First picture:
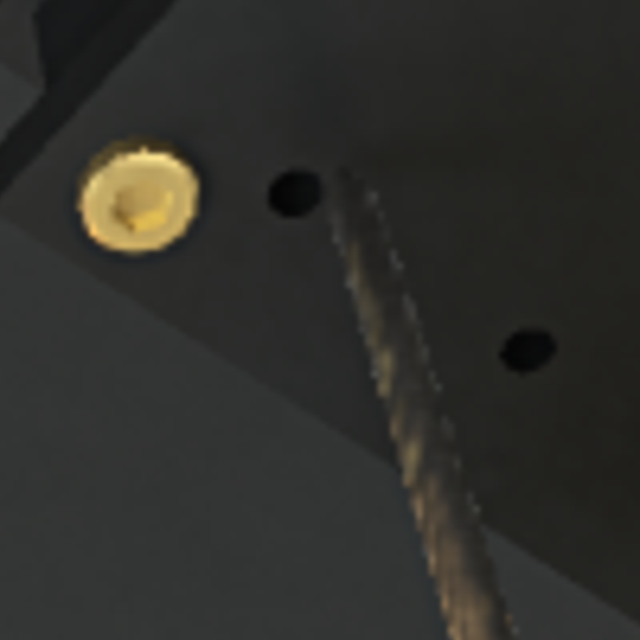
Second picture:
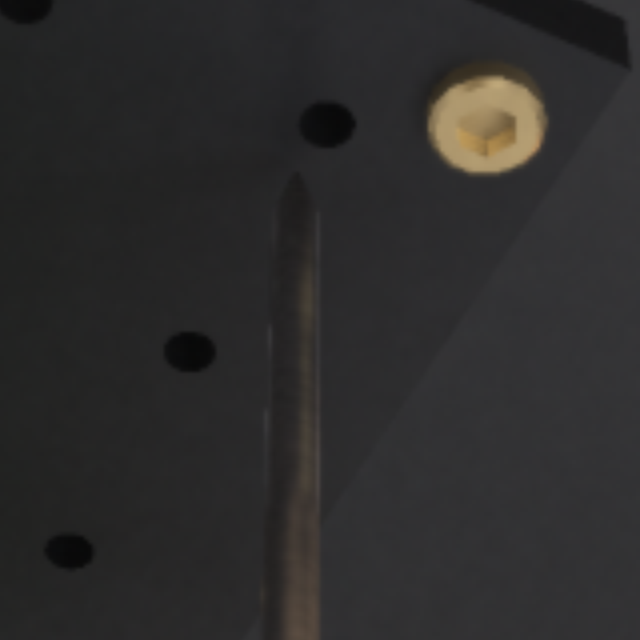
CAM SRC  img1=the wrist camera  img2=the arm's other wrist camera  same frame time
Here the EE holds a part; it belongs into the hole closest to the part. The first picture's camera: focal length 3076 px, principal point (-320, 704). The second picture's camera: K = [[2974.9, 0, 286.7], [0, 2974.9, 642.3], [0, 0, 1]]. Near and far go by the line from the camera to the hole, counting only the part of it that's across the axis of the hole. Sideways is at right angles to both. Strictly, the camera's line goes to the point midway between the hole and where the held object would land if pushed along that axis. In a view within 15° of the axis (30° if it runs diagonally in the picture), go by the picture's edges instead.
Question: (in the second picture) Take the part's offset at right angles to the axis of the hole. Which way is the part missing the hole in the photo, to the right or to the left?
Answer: It's missing it to the left.

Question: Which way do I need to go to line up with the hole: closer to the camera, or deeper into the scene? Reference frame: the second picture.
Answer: Closer to the camera.
